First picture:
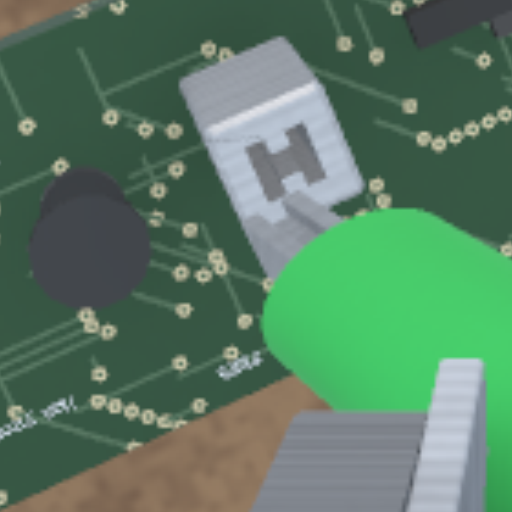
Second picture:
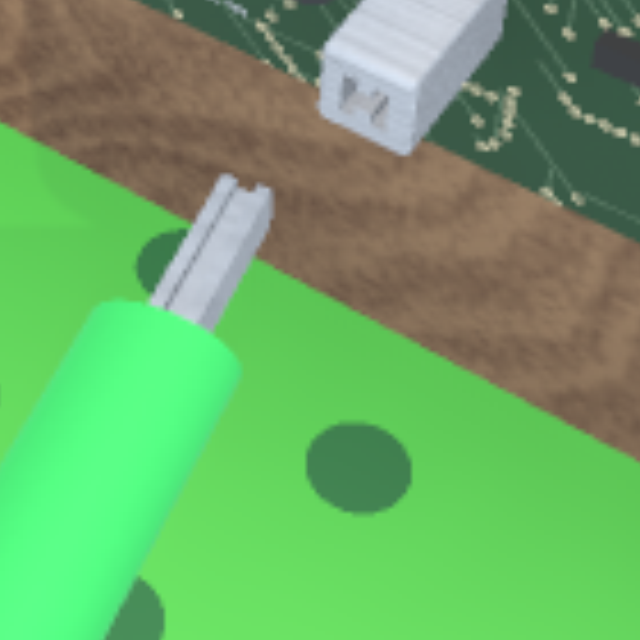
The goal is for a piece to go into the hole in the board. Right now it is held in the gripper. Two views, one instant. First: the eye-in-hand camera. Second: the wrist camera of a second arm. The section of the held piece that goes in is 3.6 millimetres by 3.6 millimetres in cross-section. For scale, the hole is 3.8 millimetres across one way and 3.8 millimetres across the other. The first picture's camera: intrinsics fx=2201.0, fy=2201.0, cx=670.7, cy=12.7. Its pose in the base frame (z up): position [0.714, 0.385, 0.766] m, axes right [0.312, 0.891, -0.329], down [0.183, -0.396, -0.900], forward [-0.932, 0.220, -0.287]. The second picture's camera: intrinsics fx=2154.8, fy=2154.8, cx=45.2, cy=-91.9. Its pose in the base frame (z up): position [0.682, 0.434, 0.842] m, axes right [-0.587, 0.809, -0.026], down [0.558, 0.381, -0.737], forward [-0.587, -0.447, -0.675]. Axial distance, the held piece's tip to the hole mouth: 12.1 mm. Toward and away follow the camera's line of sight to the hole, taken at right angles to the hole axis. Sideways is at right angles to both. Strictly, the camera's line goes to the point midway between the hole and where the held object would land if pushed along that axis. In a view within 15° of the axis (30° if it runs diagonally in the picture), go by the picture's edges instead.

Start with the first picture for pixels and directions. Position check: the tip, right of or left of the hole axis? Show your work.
Tip at x=282, y=233, hole at x=286, y=162
Gap along the axis ≈ 12.1 mm
Pushed straight in, it lands at x=252, y=177
Its miss has a component of 36.4 px left
Scale that way ≈ 17.1 px/mm
Offset = 36.4 / 17.1 = 2.1 mm
=> left
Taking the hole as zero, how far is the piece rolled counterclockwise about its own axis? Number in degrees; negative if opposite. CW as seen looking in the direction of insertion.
3
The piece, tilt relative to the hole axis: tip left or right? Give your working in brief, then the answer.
Tip at x=282, y=233
30 mm back along its center line: x=488, y=379
If it were straight, that would be at x=388, y=432
The difference has a component of 113.5 px right
At about 24.23 px/mm, that's 113.5 / 24.23 = 4.7 mm
Its tail end leans asin(4.7 / 30) = 9° that way, so its tip points left
=> left
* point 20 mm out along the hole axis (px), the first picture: x=344, y=259
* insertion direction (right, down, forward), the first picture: [-0.31, -0.18, 0.93]
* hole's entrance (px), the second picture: x=364, y=103
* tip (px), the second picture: x=247, y=198
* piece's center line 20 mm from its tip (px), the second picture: x=121, y=422
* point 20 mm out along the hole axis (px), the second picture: x=211, y=289
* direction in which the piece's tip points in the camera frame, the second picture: [0.45, -0.61, 0.65]
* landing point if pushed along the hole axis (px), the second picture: x=337, y=90
